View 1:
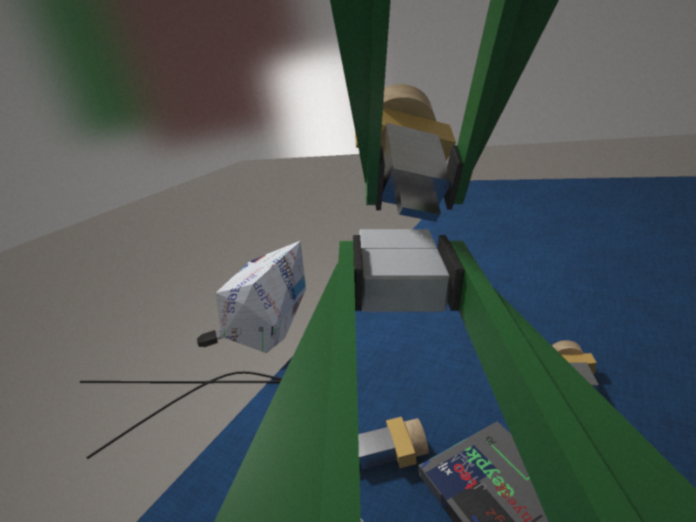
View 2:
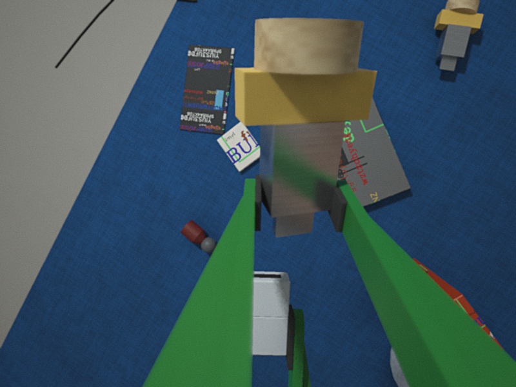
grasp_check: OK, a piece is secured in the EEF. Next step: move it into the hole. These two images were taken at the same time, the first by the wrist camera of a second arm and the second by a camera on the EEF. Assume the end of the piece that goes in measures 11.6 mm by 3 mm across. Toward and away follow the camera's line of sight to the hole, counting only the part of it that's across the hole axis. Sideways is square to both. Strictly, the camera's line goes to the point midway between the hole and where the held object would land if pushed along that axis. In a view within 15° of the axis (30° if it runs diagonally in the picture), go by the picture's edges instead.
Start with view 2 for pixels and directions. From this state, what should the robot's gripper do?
Swing the piece's back end 21 degrees to the far side, pivoting on its leading end. Roll it 15 degrees clockwise, as seen from its back end. Move the piece 8.7 mm left and 1.5 mm to the far side. Then push it straight in.
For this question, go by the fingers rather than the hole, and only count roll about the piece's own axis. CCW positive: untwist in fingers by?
-15°
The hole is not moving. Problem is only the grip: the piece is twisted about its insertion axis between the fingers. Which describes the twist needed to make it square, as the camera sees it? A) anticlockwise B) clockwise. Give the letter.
B
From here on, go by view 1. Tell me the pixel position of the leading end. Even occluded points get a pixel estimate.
(419,214)
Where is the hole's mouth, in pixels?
(393,244)
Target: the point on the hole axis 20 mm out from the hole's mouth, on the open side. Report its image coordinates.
(386,215)
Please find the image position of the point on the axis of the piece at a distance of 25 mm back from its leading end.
(409,161)
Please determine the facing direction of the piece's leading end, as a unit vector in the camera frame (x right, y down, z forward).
[0.02, 0.74, -0.67]
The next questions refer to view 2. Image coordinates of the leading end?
(292,232)
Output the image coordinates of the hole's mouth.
(261,275)
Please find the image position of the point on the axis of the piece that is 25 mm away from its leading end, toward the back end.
(298,153)
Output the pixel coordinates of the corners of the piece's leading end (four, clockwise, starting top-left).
(273,232), (307,227), (310,232), (276,237)
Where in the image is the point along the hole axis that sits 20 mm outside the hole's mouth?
(264,212)
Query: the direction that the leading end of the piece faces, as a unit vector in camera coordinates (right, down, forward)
[-0.02, 0.89, 0.45]
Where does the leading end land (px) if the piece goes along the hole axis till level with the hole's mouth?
(290,279)
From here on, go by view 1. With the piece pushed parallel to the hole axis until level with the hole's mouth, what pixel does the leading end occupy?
(429,235)
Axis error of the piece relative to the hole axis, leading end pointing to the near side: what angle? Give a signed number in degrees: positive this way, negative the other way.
-20
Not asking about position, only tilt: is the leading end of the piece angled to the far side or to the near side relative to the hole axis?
Far side
